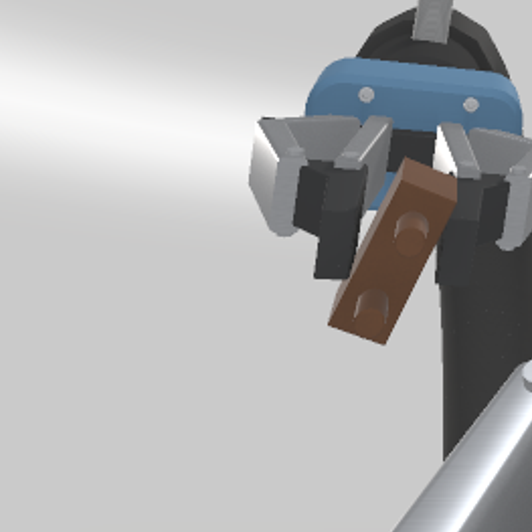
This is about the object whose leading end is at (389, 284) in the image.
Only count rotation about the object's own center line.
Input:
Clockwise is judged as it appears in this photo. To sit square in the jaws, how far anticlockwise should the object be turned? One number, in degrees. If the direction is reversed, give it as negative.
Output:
18
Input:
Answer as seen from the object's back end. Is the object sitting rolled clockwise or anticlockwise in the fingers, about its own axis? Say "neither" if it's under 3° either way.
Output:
Anticlockwise
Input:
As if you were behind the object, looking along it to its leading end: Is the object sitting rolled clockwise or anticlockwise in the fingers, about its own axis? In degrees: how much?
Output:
18° anticlockwise
